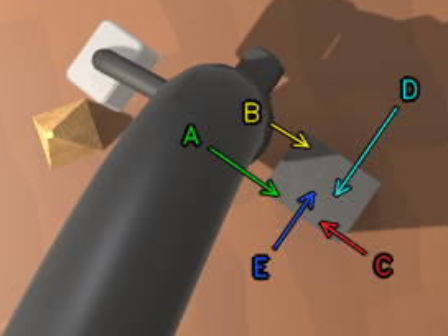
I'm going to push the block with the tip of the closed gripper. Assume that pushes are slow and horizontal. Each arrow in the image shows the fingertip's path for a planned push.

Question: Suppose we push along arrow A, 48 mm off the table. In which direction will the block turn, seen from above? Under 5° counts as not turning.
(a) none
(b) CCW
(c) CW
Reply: b
